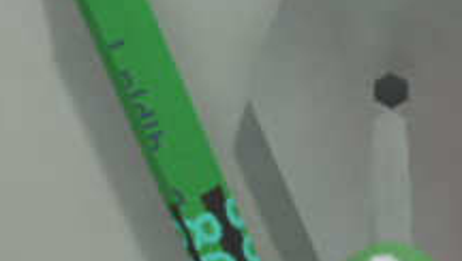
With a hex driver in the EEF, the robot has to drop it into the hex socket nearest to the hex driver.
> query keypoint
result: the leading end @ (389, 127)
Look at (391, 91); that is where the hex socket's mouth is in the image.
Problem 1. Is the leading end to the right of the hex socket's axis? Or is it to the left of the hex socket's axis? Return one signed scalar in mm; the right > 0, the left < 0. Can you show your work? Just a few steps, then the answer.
Leading end at (389, 127), hex socket at (391, 91)
Gap along the axis ≈ 23.4 mm
Pushed straight in, it lands at (390, 93)
Its miss has a component of 0.7 px to the left
Scale that way ≈ 6.89 px/mm
Offset = 0.7 / 6.89 = 0.1 mm
Final answer: -0.1
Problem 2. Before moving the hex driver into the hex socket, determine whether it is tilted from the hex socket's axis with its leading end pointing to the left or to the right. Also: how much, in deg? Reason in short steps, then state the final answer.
Leading end at (389, 127)
50 mm back along its center line: (389, 224)
If it were straight, that would be at (388, 221)
The difference has a component of 1.5 px to the right
At about 8.9 px/mm, that's 1.5 / 8.9 = 0.2 mm
Its rear end leans asin(0.2 / 50) = 0° that way
Final answer: 0 degrees
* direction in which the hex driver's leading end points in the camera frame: [0.01, -0.39, 0.92]
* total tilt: 0 degrees
